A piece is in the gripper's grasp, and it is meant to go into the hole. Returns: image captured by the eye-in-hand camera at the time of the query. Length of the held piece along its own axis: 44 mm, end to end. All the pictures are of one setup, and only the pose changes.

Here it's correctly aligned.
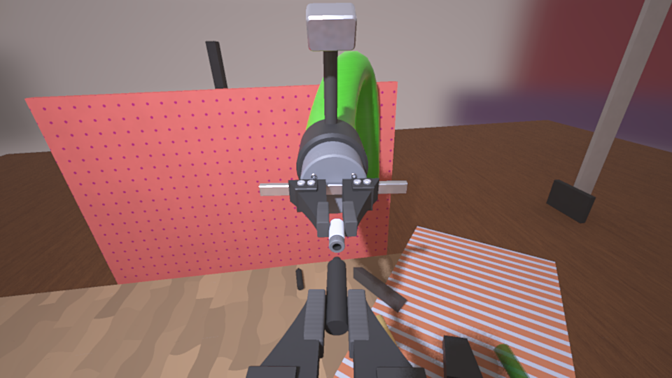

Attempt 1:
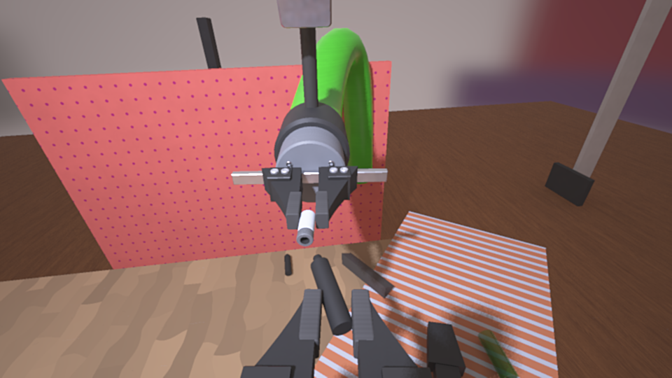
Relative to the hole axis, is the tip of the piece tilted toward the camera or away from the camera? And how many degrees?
1° toward

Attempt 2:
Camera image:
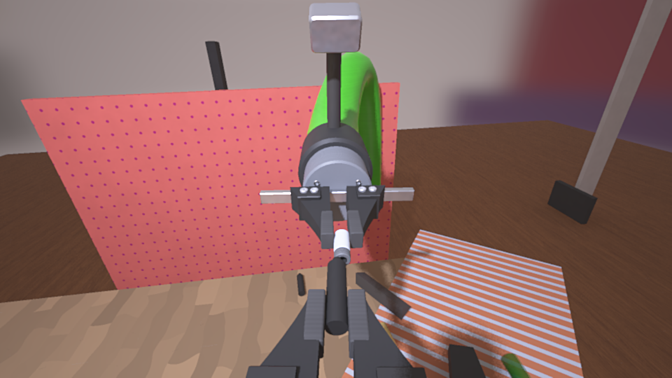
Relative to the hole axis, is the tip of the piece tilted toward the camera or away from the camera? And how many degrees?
0°
